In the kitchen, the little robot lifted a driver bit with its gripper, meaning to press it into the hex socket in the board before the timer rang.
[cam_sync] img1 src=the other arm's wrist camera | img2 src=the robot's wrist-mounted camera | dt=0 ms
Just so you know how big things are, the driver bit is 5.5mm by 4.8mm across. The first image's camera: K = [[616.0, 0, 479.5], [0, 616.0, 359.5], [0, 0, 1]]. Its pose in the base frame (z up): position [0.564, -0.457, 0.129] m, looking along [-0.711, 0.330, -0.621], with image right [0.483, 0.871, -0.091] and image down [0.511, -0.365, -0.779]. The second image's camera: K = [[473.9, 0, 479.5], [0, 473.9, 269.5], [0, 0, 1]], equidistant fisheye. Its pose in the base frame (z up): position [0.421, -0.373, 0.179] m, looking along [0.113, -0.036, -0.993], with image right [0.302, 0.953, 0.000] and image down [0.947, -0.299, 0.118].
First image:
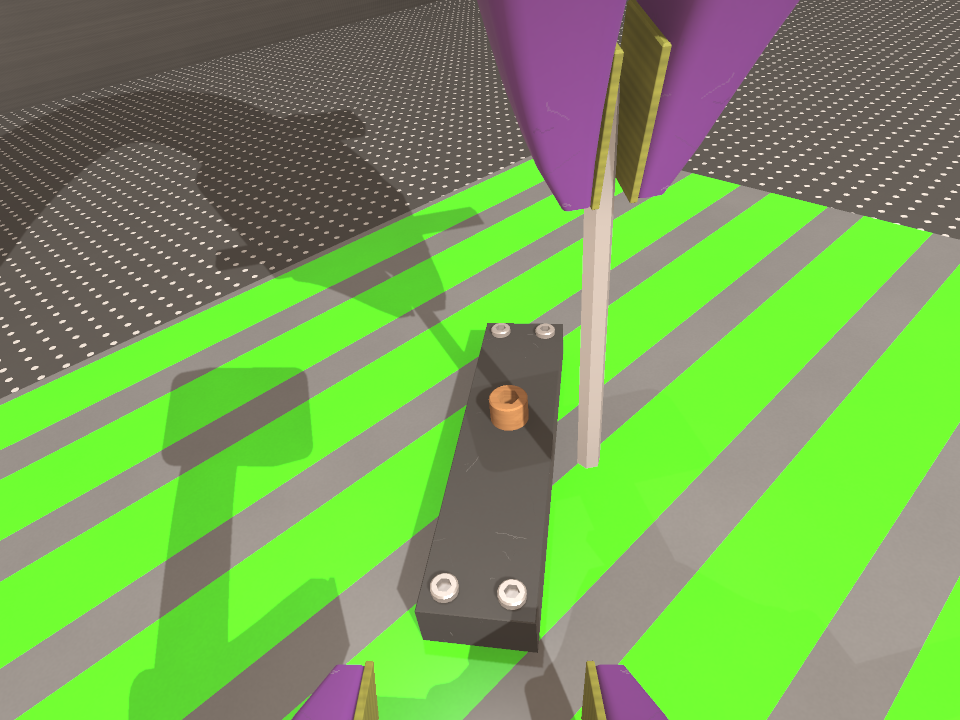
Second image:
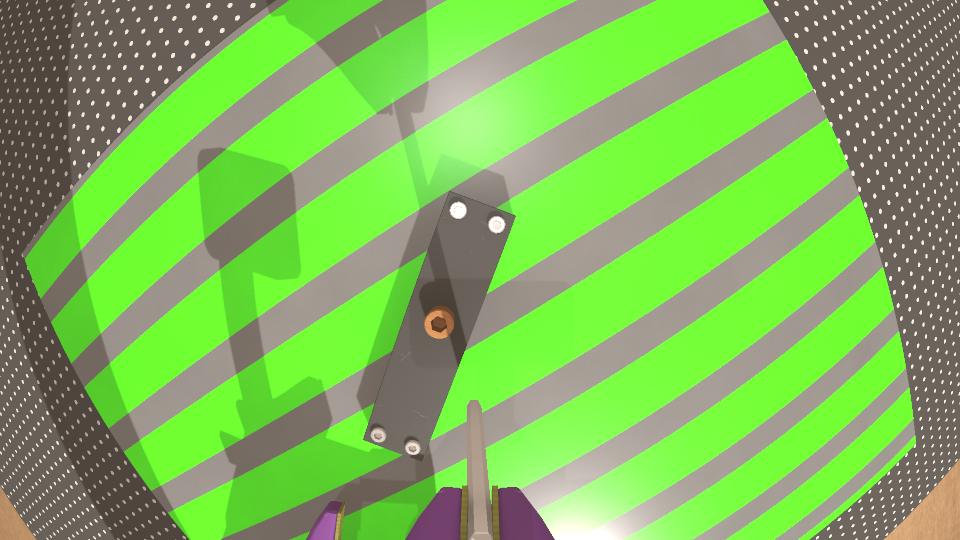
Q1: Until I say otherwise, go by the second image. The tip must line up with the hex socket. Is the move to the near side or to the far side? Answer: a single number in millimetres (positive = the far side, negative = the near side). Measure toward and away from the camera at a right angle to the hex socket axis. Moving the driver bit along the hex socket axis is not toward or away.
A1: -27.8
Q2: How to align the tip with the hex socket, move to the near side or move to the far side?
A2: near side
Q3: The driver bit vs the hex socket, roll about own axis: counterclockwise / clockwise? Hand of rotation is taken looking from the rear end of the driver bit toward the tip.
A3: counterclockwise
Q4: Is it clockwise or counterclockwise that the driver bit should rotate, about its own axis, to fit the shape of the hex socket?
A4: clockwise
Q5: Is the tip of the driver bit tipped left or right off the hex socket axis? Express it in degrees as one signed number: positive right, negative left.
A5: -1
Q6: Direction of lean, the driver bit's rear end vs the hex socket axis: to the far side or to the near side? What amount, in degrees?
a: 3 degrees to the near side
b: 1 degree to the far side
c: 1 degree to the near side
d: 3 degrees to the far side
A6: a
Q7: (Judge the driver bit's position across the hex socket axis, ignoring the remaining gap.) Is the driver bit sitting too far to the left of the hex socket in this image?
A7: No
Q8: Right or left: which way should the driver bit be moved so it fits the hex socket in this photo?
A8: left
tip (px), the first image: [588, 461]
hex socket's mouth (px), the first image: [508, 396]
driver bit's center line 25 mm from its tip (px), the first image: [592, 376]
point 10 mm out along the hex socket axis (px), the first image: [505, 368]
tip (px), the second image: [473, 406]
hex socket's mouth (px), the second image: [438, 324]
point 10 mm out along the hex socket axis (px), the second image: [436, 331]
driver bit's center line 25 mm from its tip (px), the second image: [475, 433]
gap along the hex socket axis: 2.4 mm
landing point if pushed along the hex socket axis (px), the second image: [474, 403]
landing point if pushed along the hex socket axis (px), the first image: [588, 468]
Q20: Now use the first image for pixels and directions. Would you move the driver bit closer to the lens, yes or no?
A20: No
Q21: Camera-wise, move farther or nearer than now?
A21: Farther
